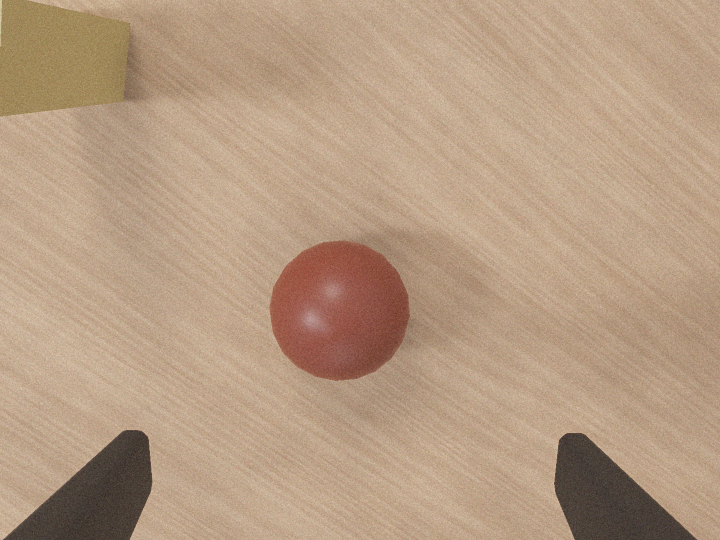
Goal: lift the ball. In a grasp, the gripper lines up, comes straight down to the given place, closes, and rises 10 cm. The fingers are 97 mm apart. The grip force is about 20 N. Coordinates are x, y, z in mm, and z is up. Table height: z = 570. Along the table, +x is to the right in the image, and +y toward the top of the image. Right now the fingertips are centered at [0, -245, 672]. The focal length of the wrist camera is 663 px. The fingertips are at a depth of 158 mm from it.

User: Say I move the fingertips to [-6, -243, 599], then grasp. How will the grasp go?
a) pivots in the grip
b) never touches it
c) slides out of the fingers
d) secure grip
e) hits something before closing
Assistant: d

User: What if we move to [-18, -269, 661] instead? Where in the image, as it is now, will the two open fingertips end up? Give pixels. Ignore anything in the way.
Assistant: [101, 515] and [467, 518]

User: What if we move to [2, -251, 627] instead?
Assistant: [202, 394] and [518, 396]

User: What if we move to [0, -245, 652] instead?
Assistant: [173, 417] and [534, 420]
